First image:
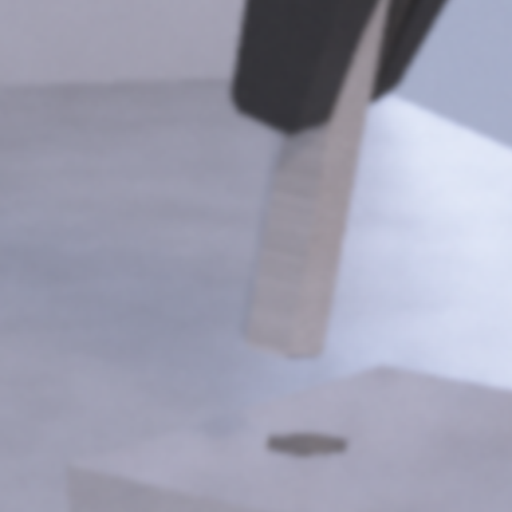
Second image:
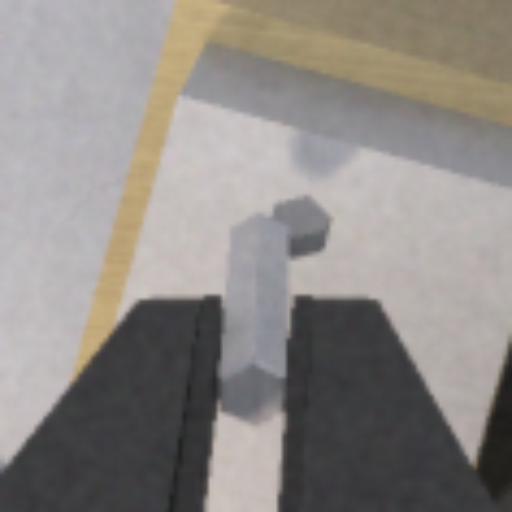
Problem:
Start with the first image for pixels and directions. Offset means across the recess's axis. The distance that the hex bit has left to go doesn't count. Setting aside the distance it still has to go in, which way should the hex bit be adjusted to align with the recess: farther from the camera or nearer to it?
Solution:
Farther
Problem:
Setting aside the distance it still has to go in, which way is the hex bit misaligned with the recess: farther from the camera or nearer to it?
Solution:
Nearer
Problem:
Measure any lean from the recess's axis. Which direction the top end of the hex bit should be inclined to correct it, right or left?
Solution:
It should be inclined to the left.
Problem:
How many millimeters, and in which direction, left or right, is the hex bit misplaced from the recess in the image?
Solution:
2.1 mm, left
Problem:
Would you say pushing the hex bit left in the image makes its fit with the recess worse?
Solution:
Yes
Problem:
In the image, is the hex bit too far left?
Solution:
Yes
